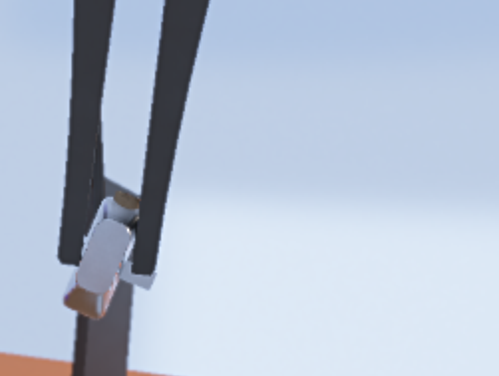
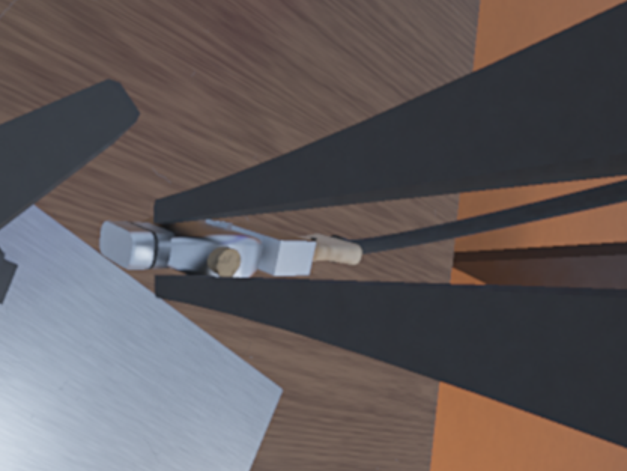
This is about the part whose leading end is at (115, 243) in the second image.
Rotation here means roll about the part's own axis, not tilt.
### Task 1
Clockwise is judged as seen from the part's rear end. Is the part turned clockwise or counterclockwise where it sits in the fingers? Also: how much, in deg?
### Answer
15° counterclockwise
